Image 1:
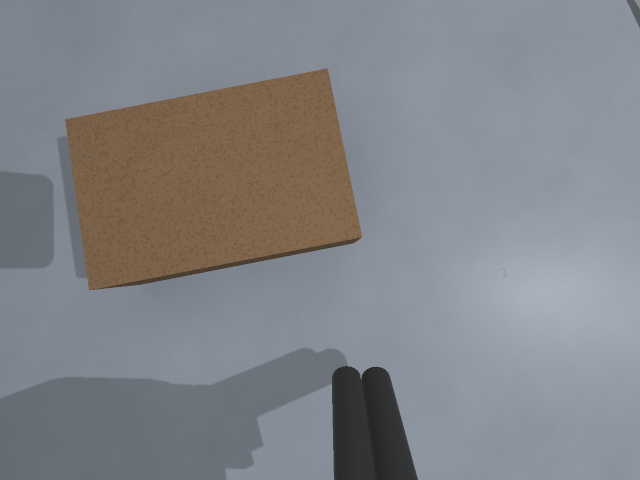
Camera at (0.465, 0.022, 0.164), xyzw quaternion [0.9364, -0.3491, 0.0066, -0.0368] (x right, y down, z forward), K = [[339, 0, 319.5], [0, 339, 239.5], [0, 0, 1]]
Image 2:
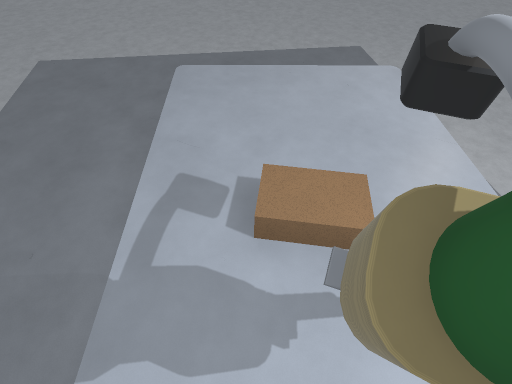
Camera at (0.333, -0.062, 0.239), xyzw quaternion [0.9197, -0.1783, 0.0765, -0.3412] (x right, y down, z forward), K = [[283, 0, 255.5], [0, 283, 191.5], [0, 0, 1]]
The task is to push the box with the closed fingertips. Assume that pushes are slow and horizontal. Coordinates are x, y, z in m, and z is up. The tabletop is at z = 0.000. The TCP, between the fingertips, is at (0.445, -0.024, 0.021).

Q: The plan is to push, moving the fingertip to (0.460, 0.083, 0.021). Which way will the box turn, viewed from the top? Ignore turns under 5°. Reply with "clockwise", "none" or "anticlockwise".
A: anticlockwise

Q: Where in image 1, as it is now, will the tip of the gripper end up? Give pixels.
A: (223, 166)

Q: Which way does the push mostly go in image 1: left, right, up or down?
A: up

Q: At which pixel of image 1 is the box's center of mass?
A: (224, 187)

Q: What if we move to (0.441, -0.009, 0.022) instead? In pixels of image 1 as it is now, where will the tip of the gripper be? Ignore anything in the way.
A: (330, 360)
